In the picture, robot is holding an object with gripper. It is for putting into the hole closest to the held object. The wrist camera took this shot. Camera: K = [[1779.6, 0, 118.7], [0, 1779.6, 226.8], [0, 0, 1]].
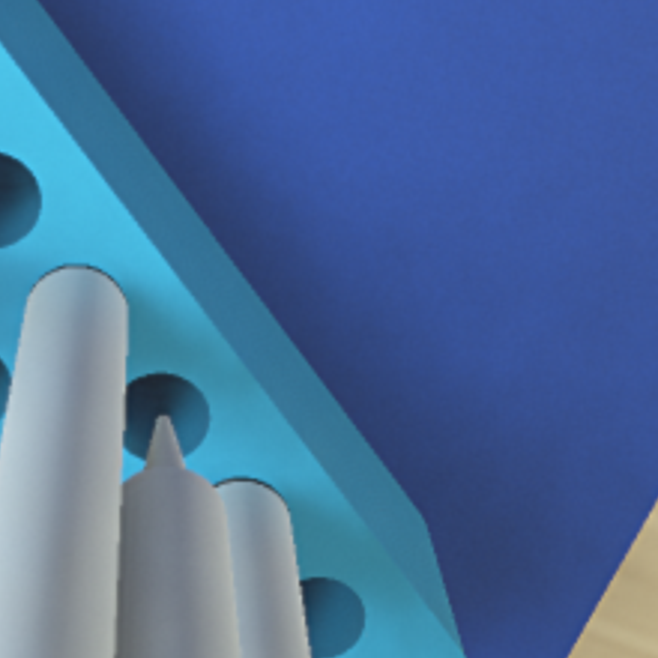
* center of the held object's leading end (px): [163, 421]
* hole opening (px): [160, 418]
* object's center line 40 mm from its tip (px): [169, 626]
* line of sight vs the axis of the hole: 25.3°
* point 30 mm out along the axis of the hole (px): [161, 561]
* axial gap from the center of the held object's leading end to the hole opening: 0.011 m
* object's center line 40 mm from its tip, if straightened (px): [165, 642]
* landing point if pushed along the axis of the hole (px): [163, 375]
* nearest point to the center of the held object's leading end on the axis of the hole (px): [160, 466]

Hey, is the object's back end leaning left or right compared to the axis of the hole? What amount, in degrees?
right, 0.4°

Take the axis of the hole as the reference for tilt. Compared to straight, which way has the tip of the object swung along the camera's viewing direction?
Away from the camera

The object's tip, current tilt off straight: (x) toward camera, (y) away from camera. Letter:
y

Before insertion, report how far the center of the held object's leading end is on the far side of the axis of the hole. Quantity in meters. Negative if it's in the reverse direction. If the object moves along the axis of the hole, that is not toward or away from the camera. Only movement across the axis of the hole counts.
-0.005

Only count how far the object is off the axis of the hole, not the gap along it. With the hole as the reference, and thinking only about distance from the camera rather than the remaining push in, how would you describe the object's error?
Closer to the camera than the target
